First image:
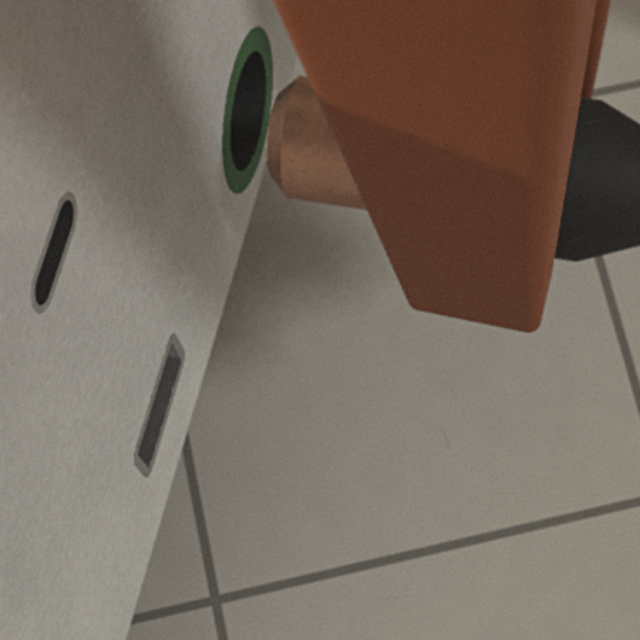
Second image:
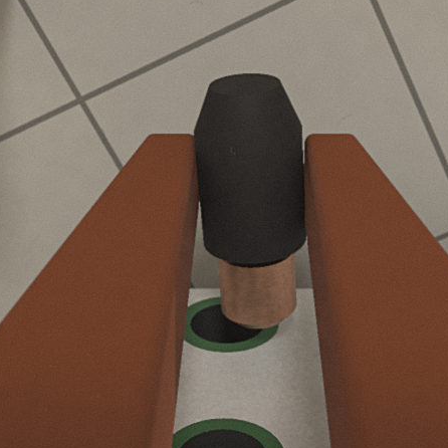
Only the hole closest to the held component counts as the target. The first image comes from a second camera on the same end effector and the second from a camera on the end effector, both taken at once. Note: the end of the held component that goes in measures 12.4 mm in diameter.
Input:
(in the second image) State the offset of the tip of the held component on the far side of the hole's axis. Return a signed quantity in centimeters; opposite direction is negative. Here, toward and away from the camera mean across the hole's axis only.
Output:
-0.63
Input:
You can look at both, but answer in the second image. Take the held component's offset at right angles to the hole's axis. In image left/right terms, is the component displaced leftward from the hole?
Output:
No
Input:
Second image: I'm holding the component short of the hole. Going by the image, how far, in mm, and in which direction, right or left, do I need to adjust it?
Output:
5.4 mm, left
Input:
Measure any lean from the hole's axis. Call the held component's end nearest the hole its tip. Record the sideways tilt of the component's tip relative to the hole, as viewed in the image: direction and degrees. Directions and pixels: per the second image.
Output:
Right, 3°
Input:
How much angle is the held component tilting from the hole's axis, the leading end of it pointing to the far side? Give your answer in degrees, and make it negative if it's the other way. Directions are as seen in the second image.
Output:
0
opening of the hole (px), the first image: (248, 111)
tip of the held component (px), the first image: (277, 135)
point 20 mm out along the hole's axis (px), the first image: (426, 147)
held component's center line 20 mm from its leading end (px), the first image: (467, 163)
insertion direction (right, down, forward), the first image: [-0.98, -0.21, 0.04]
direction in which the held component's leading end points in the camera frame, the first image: [-0.99, -0.15, 0.02]
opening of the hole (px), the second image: (227, 323)
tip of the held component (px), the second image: (259, 314)
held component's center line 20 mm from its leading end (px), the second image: (252, 204)
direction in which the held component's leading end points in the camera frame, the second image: [0.06, 0.91, 0.40]
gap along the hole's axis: 0.56 cm
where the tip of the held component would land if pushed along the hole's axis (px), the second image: (259, 343)
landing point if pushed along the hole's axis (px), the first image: (224, 124)
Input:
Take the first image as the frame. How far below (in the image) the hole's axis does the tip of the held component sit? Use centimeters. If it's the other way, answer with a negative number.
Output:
0.18
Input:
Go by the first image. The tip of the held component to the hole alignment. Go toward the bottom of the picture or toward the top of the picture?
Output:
up
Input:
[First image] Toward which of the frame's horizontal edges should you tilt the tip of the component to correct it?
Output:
Toward the top edge
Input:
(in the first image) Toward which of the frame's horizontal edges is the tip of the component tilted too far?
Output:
Toward the bottom edge
